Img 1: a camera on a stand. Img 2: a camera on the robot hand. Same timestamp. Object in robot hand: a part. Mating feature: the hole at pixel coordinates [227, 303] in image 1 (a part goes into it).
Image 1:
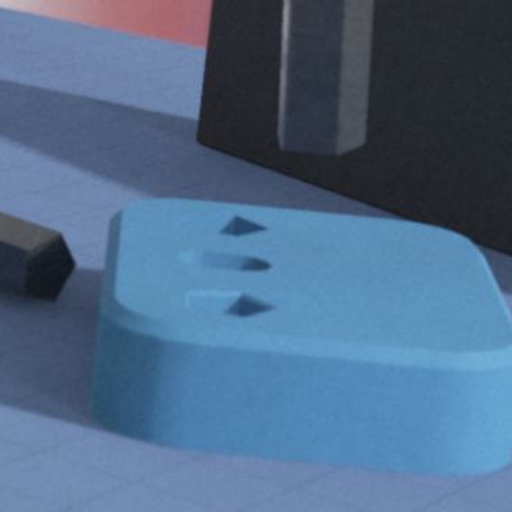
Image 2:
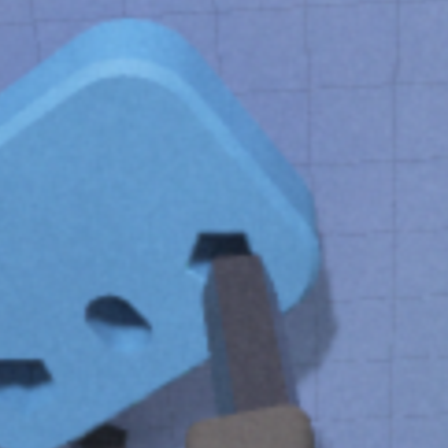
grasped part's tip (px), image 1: (318, 143)
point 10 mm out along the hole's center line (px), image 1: (238, 208)
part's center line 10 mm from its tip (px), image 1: (323, 42)
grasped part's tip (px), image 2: (237, 282)
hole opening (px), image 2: (222, 259)
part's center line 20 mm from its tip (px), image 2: (257, 397)
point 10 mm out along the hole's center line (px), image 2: (222, 304)
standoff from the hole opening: 19.0 mm
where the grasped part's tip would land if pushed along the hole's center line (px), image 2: (236, 195)
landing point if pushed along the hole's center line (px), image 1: (294, 328)

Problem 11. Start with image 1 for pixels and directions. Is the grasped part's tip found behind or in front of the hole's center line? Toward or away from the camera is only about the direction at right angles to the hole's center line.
in front

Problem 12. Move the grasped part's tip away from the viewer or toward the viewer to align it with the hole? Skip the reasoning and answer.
away

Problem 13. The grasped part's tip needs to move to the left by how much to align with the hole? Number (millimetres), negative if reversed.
7.0

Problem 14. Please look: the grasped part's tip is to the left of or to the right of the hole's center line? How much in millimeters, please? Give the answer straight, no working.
right, 7.0 mm

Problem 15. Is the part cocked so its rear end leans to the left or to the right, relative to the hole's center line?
left

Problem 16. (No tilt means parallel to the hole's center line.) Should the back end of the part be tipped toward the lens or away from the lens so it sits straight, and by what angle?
Away from the lens, 4°

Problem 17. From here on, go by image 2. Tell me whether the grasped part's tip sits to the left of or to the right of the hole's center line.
right
